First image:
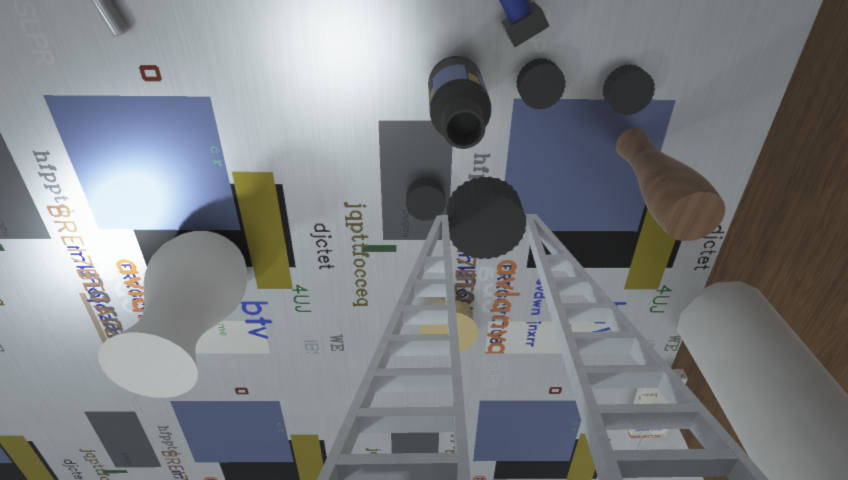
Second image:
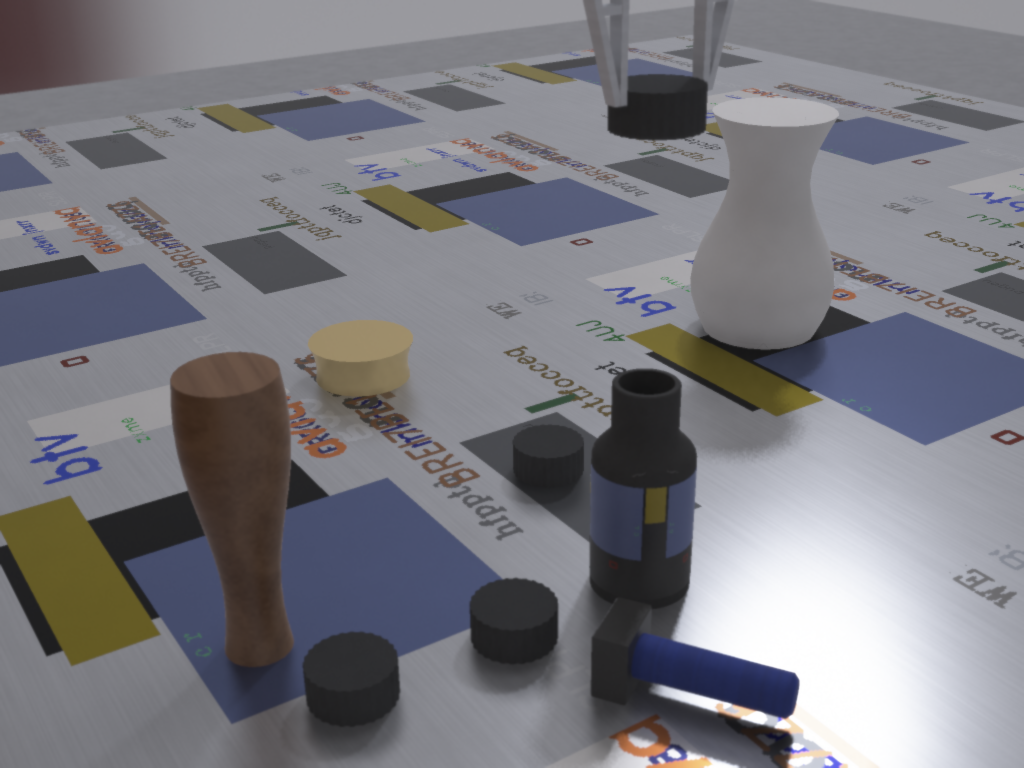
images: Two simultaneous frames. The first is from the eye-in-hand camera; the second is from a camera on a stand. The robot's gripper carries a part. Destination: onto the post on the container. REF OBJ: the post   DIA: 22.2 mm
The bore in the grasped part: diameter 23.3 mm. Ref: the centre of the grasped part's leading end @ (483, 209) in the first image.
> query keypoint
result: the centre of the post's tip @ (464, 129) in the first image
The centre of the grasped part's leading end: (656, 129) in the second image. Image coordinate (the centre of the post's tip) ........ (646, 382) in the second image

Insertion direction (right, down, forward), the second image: [0.01, 0.90, 0.43]
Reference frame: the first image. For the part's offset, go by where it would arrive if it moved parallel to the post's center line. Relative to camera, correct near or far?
Far
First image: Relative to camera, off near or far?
Near
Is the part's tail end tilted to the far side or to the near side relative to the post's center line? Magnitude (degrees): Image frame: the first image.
Far side, 1°
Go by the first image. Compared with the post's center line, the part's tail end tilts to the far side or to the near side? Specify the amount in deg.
Far side, 1°
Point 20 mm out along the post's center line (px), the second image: (648, 324)
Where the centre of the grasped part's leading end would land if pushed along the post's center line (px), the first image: (466, 127)
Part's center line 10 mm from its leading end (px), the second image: (657, 94)
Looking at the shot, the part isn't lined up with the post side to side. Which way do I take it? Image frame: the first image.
Left
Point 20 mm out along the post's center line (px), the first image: (467, 145)
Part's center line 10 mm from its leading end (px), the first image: (486, 223)
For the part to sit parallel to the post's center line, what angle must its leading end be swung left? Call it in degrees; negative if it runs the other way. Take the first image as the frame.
0
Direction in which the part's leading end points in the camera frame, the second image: [0.02, 0.91, 0.42]
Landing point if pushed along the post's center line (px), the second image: (646, 384)
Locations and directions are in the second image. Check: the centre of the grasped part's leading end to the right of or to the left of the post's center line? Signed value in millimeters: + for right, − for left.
0
